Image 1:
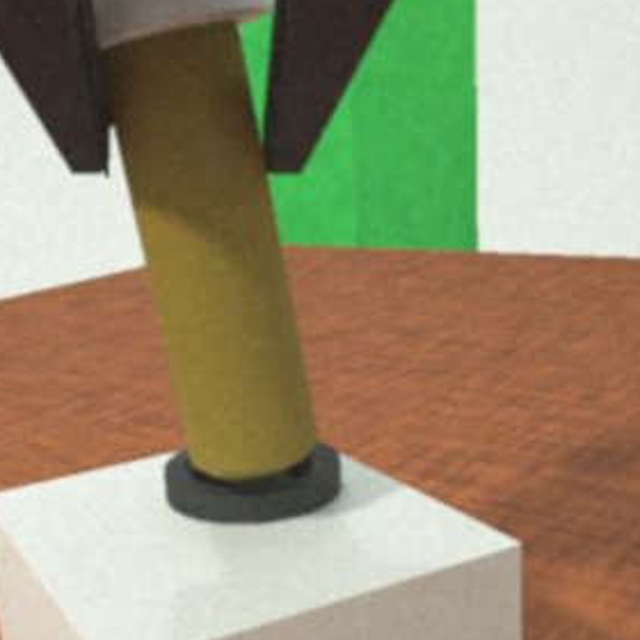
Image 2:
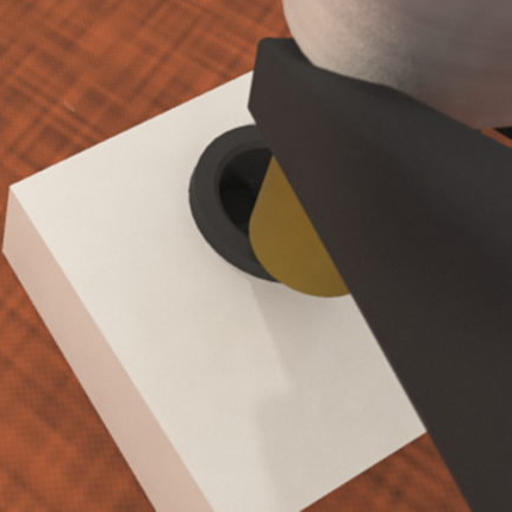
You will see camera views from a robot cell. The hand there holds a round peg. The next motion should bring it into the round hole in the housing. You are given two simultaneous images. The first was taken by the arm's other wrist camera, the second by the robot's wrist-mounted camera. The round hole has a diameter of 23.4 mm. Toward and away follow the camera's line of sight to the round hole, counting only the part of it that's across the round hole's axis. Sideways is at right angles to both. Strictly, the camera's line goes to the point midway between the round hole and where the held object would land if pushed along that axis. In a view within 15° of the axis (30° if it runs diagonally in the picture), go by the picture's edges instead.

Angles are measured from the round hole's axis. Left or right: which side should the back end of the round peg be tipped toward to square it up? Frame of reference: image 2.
Right
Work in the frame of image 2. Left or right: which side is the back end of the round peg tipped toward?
Left
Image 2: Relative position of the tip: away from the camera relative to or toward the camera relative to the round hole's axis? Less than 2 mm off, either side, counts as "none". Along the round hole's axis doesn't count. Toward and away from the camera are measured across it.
toward
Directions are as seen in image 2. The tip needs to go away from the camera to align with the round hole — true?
yes
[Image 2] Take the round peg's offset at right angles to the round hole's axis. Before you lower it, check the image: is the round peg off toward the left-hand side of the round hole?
No
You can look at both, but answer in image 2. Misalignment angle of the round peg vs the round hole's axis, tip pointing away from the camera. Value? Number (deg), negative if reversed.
5
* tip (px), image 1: [256, 456]
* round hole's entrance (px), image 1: [251, 462]
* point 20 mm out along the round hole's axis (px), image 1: [243, 360]
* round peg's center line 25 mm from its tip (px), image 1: [227, 320]
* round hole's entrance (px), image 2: [279, 194]
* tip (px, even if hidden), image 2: [312, 242]
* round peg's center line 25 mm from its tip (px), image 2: [343, 182]
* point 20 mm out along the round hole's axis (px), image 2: [313, 145]
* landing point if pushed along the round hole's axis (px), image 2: [302, 253]
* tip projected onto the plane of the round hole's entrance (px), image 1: [259, 486]
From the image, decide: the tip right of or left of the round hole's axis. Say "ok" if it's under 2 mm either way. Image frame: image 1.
ok
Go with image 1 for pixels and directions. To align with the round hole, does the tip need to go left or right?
left
